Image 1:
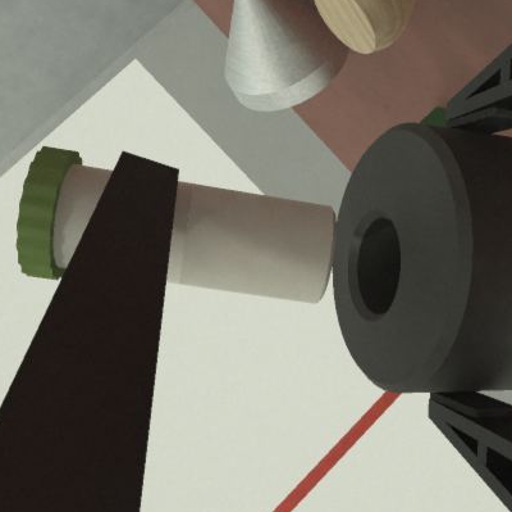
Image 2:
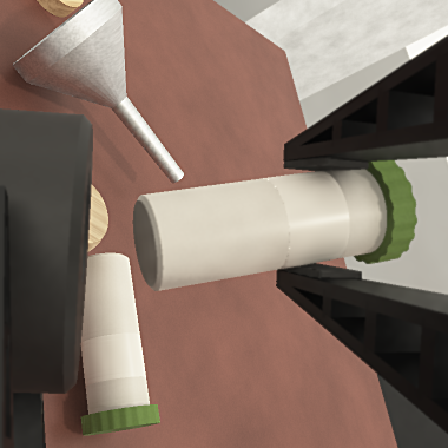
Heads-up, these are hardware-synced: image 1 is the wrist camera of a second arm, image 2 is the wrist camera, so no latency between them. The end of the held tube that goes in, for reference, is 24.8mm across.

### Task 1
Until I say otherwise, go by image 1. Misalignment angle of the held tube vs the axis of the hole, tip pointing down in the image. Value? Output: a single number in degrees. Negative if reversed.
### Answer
5
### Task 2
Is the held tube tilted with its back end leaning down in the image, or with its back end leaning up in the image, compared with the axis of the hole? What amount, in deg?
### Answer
5° up
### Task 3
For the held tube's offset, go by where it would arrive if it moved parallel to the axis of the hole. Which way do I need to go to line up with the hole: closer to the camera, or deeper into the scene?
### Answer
Deeper into the scene.
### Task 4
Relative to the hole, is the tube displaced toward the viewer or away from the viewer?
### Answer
Toward the viewer
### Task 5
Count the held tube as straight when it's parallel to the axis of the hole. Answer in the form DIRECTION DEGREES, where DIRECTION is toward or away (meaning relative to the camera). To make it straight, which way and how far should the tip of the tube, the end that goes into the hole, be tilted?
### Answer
away 15
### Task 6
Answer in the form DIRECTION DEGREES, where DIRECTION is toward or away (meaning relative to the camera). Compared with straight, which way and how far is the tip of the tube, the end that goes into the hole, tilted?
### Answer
toward 15
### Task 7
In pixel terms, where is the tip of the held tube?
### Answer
x=326, y=255
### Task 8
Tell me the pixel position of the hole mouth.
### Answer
x=372, y=265
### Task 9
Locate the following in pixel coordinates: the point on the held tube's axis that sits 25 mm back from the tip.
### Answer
x=226, y=240
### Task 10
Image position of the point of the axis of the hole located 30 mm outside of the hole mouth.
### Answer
x=264, y=259
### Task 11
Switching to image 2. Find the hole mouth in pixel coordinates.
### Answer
x=86, y=225
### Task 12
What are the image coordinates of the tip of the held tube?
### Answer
x=144, y=243
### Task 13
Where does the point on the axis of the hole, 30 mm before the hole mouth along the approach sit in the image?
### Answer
x=204, y=231
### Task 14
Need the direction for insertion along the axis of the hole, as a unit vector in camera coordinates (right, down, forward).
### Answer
[-0.99, -0.06, -0.09]
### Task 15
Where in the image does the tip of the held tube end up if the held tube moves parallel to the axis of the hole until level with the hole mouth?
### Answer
x=85, y=240
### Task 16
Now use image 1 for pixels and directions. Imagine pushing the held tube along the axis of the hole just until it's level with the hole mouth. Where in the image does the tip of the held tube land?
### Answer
x=378, y=258
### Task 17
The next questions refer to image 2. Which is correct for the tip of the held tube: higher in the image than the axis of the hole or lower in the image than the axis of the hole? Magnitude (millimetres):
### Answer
4 mm lower
